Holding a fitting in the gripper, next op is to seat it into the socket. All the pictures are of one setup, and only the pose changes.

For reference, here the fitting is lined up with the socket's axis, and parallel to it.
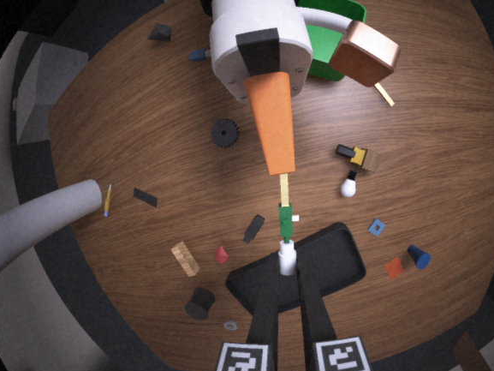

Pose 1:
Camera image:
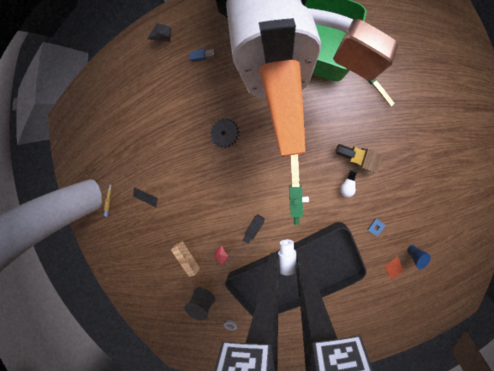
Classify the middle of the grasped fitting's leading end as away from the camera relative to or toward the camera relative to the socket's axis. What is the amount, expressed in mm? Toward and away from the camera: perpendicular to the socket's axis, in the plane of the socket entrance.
away, 6.2 mm

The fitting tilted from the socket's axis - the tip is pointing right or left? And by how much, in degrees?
right, 0.2°
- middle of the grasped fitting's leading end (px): (296, 224)
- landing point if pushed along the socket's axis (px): (296, 238)
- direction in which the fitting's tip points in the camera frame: [0.06, 0.97, 0.23]

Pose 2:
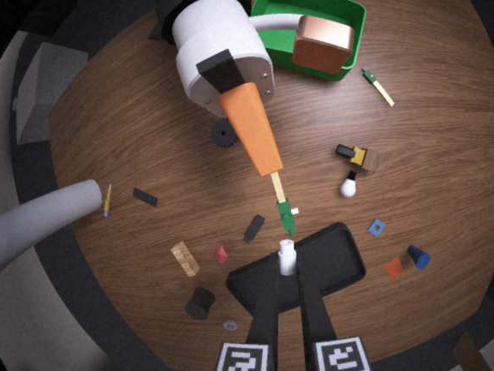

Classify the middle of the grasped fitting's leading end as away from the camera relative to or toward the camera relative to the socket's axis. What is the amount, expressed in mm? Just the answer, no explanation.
away, 9.3 mm

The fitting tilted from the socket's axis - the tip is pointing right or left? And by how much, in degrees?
right, 13.0°
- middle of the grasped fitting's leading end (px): (292, 235)
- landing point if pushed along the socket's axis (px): (292, 236)
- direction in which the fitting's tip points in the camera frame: [0.28, 0.93, 0.25]

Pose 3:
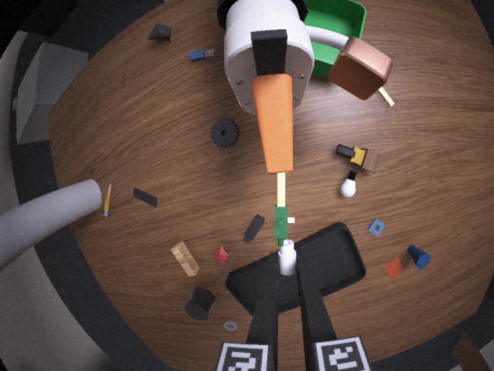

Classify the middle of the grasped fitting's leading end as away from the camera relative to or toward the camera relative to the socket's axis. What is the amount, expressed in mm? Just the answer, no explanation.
toward, 5.4 mm

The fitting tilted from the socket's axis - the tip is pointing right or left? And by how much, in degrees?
left, 3.2°
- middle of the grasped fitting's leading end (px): (280, 245)
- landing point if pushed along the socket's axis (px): (280, 246)
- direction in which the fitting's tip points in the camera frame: [0.00, 0.99, 0.12]

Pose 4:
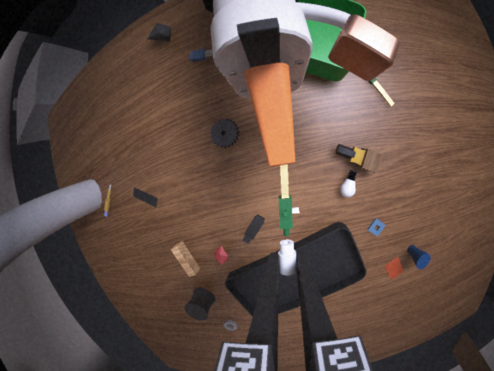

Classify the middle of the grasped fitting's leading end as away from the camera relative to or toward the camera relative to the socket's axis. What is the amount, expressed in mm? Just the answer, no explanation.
toward, 0.1 mm

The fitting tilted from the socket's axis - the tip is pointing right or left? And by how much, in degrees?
left, 0.4°
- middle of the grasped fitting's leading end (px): (286, 235)
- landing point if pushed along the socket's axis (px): (286, 242)
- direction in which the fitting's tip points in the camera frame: [0.05, 0.96, 0.27]

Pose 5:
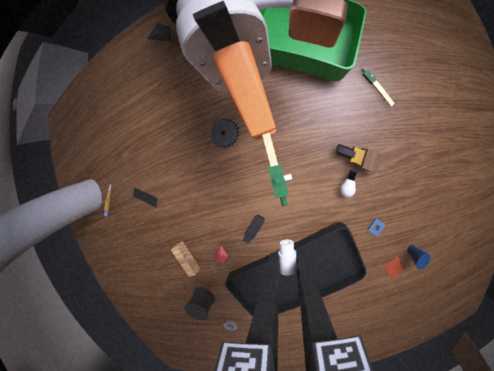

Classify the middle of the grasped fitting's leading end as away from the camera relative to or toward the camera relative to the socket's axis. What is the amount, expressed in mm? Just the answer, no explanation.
away, 1.4 mm

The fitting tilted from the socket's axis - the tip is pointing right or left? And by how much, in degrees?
right, 11.4°
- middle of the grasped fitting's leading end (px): (284, 205)
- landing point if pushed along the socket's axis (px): (286, 241)
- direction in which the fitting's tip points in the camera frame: [0.25, 0.94, 0.21]

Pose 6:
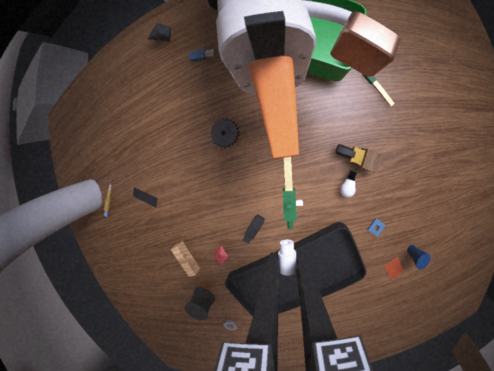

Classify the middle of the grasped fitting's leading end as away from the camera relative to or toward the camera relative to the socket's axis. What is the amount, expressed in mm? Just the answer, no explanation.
away, 1.9 mm

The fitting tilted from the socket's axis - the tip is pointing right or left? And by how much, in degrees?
right, 0.2°
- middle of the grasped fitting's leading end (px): (290, 228)
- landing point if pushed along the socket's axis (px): (290, 241)
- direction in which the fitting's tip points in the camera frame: [0.06, 0.96, 0.28]

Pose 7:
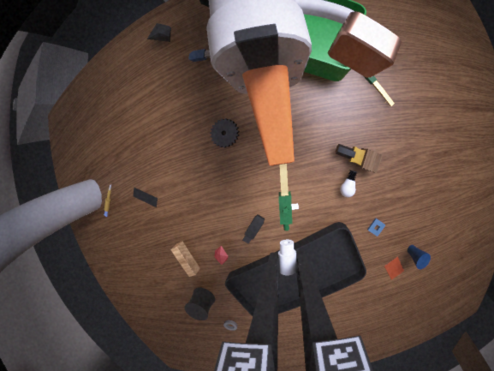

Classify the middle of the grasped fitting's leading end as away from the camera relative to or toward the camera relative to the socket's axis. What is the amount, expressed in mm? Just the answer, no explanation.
away, 7.5 mm

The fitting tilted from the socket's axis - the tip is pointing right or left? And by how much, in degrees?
right, 0.3°
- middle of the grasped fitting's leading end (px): (286, 229)
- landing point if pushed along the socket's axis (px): (286, 238)
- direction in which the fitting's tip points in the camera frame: [0.06, 0.93, 0.35]
